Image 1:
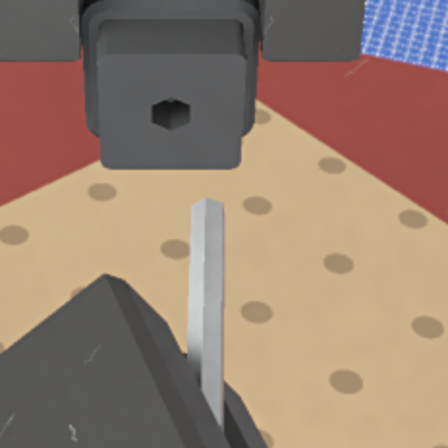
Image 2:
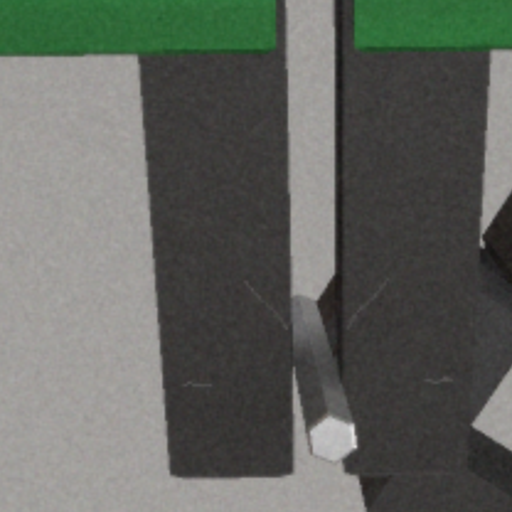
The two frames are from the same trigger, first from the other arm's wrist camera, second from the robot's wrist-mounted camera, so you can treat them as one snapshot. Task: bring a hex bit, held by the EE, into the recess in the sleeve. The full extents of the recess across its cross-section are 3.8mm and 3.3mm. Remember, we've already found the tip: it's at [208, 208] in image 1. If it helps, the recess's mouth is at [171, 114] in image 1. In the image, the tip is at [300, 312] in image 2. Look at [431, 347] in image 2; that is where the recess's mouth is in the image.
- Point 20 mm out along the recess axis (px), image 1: [173, 288]
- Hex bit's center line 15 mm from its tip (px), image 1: [206, 333]
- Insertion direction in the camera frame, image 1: [0.00, -0.68, 0.74]
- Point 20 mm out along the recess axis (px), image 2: [450, 402]
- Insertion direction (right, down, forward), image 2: [-0.02, -0.34, 0.94]
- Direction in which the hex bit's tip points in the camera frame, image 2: [-0.06, -0.31, 0.95]
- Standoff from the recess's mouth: 0.2 mm
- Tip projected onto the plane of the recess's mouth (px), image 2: [300, 311]
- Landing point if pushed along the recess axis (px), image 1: [208, 207]
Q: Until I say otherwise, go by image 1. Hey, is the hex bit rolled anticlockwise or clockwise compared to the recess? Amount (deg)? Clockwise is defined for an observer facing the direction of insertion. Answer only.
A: Anticlockwise, 10 degrees
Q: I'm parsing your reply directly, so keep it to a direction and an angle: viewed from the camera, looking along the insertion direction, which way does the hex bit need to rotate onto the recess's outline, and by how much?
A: clockwise 10°
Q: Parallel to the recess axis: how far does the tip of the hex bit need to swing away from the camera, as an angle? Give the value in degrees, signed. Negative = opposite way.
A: -1
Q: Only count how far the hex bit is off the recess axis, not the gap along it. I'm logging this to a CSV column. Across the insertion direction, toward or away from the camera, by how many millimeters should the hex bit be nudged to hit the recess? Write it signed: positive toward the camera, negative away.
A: 11.1
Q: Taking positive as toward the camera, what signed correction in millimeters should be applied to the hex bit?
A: +11.1 mm
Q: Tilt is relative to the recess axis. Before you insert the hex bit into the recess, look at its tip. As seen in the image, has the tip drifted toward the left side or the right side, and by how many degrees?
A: The right side, 2 degrees
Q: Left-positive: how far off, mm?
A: -3.0 mm
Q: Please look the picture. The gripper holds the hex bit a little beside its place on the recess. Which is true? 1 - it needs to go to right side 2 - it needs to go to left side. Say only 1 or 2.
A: 2
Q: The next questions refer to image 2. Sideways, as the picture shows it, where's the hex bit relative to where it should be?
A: Too far left
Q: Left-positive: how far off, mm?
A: 11.1 mm
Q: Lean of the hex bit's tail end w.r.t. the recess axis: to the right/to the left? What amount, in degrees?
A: Right, 2 degrees
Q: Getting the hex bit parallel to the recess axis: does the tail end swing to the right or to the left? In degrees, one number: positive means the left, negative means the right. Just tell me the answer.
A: 2
